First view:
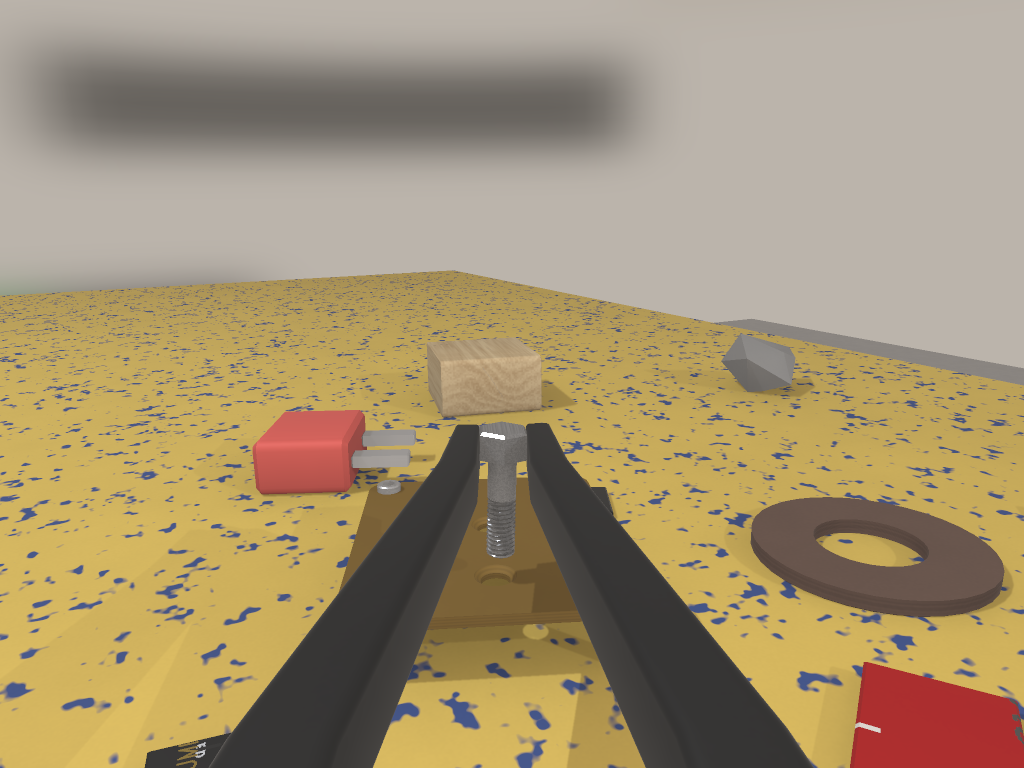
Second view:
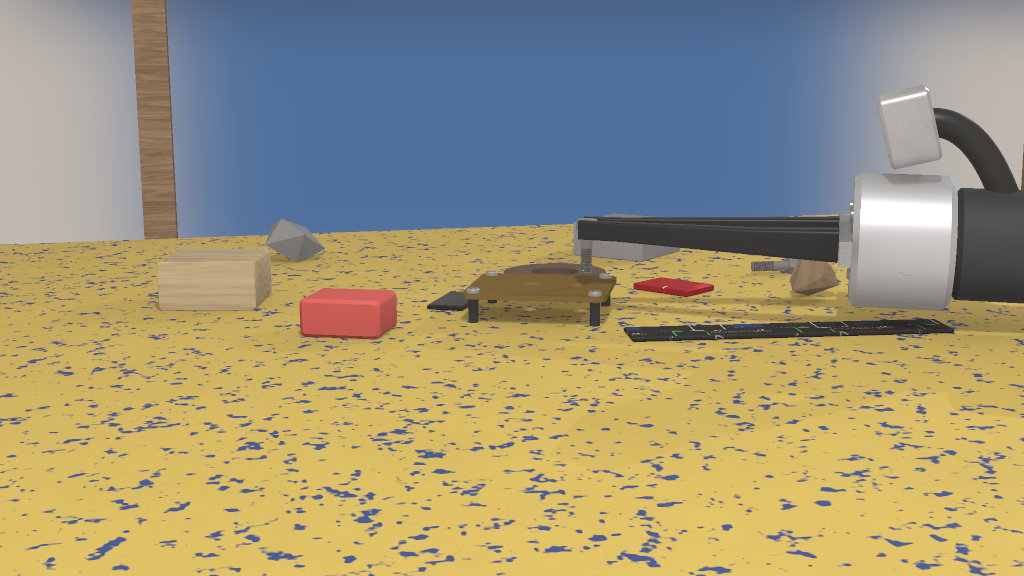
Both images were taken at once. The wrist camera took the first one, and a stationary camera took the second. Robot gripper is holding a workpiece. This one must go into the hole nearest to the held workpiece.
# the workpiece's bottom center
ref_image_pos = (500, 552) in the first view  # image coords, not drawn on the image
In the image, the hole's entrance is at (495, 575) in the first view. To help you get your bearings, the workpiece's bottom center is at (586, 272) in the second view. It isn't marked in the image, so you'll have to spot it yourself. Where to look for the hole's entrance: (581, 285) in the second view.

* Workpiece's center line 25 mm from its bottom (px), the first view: (502, 437)
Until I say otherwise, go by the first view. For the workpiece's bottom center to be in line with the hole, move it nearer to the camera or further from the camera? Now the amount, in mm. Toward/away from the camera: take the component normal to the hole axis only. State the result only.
Further, 2 mm
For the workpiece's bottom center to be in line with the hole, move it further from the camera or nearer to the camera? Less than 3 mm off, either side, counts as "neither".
neither
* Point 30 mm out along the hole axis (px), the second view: (581, 225)
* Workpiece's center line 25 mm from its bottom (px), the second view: (586, 222)
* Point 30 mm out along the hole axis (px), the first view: (492, 440)
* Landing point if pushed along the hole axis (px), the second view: (586, 284)
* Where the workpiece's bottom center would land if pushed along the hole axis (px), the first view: (501, 579)
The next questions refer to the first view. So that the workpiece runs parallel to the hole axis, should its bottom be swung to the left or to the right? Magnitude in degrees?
Right, 2.0°
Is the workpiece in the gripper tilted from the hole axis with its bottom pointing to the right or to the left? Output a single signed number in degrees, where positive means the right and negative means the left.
-2.0
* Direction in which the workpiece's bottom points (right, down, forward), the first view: [-0.02, 0.97, 0.24]
